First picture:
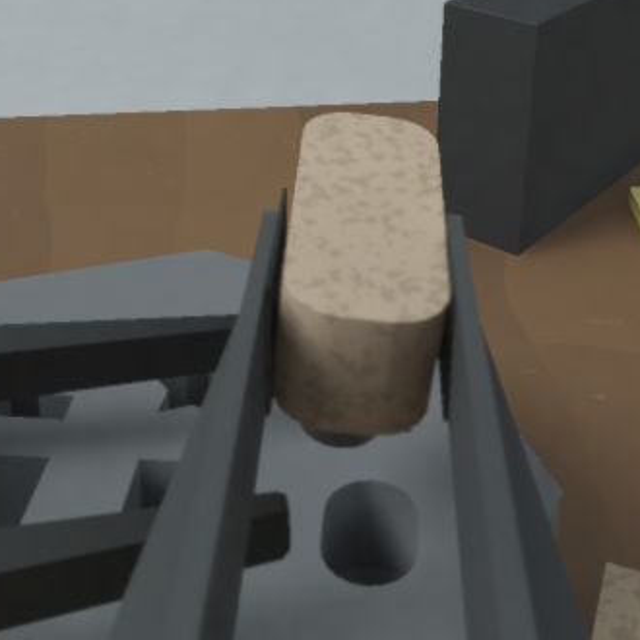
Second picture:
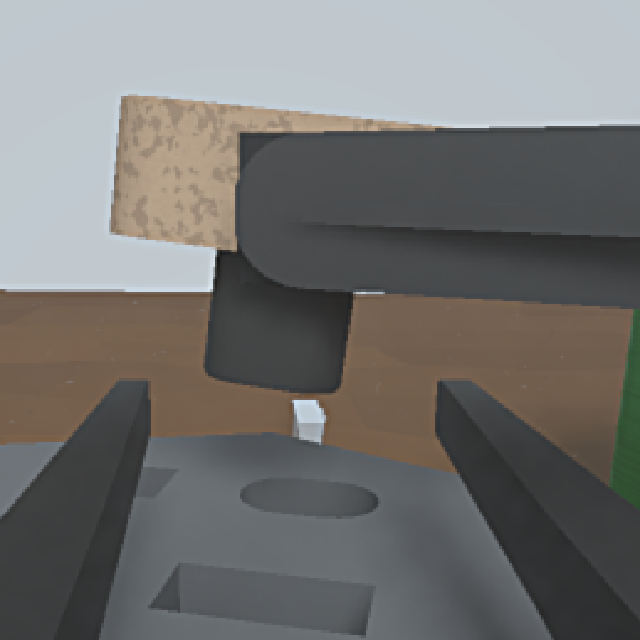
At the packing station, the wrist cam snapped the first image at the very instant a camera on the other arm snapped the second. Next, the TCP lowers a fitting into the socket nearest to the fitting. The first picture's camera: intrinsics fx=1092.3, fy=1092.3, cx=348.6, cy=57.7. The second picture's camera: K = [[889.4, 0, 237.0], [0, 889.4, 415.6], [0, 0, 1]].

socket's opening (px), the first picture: (369, 530)
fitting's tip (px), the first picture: (340, 400)
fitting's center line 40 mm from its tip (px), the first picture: (367, 213)
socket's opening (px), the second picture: (308, 496)
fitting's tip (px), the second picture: (271, 380)
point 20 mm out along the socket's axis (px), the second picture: (312, 390)
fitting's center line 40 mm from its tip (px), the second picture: (303, 135)
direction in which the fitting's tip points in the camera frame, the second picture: [-0.12, 0.97, 0.22]
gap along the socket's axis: 23 mm
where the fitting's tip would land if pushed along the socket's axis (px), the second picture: (269, 506)
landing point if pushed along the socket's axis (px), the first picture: (338, 503)
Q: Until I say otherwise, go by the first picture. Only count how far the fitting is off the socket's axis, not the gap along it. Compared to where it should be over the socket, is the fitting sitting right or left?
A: left
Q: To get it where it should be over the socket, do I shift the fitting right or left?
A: right
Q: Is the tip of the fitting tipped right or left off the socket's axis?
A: left
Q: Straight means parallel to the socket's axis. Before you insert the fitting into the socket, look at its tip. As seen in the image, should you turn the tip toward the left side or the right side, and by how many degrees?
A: The right side, 5 degrees
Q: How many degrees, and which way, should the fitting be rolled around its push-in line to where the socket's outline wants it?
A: 2° clockwise.
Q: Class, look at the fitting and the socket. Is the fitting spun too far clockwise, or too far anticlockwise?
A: anticlockwise
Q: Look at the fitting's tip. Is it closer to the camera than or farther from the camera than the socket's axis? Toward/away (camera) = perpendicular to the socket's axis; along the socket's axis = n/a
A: farther
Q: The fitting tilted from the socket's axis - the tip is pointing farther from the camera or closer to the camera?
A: farther
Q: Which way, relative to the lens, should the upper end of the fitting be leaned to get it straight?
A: Away from the lens
